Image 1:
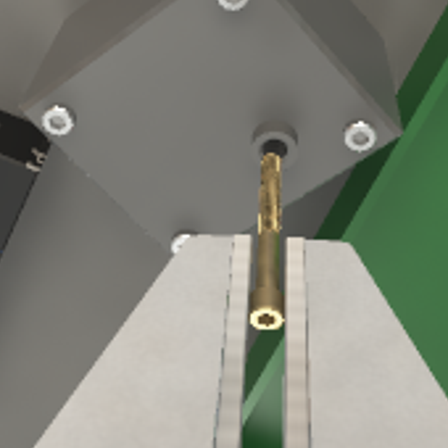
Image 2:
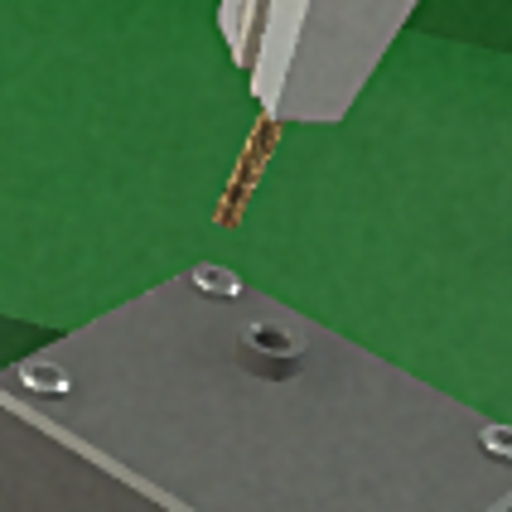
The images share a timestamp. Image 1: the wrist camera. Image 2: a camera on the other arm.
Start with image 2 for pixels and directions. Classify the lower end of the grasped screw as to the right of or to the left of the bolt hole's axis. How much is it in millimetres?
Left, 8.5 mm
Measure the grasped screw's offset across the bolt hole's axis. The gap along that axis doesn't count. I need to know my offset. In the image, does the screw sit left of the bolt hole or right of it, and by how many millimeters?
Left of it, 8.5 mm
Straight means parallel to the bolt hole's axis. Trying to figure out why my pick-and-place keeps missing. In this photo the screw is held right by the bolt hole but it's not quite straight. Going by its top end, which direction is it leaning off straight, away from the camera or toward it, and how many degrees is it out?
Away from the camera, 4°
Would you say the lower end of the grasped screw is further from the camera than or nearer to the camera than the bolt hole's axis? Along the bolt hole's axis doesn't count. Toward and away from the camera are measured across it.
Nearer
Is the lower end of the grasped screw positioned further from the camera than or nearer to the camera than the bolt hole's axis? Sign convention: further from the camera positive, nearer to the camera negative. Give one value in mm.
-4.3
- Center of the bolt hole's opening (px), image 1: (274, 151)
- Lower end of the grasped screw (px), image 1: (271, 160)
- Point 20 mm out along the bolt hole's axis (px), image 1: (272, 233)
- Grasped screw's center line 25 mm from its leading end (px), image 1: (266, 312)
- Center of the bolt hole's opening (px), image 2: (272, 336)
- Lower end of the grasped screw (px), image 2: (224, 221)
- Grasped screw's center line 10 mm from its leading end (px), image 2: (259, 146)
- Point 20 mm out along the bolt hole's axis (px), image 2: (315, 188)
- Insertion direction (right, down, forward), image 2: [-0.12, 0.86, 0.49]
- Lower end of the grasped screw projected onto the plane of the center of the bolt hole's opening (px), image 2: (194, 334)
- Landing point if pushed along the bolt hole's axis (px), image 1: (273, 103)
